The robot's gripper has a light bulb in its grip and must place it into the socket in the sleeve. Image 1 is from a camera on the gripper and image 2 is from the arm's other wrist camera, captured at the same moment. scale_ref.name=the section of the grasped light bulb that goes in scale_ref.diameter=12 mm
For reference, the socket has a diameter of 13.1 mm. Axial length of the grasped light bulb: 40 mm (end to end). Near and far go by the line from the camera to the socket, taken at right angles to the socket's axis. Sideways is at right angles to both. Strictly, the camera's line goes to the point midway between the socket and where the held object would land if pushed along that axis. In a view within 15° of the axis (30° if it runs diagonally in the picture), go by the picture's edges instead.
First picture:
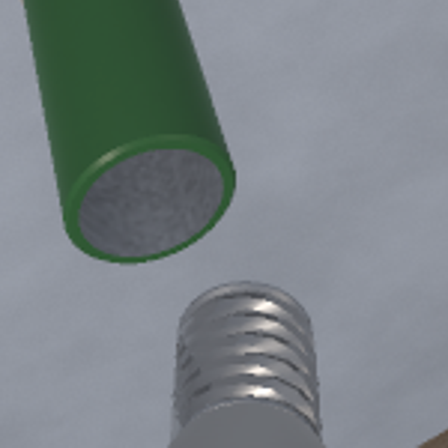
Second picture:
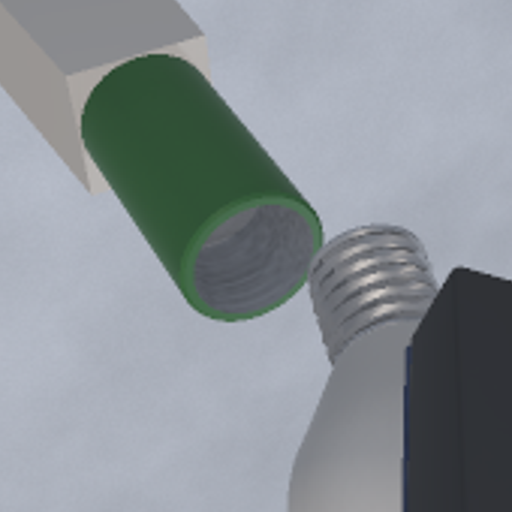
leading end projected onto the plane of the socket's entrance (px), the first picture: (216, 234)
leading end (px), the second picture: (364, 262)
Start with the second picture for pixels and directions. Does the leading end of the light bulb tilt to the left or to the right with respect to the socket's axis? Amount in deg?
17 deg right
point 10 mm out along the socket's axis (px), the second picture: (297, 318)
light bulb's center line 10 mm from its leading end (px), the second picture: (390, 344)
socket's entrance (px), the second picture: (254, 260)
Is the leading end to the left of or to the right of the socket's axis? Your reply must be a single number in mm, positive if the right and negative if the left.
+8.4
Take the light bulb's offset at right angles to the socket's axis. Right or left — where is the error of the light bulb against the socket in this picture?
Right
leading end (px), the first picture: (245, 333)
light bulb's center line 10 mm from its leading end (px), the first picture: (246, 440)
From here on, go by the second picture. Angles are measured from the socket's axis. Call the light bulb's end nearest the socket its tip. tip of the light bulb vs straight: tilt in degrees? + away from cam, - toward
-5°
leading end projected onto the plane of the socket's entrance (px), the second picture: (319, 208)
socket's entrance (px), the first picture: (152, 203)
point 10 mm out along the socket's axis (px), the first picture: (178, 305)
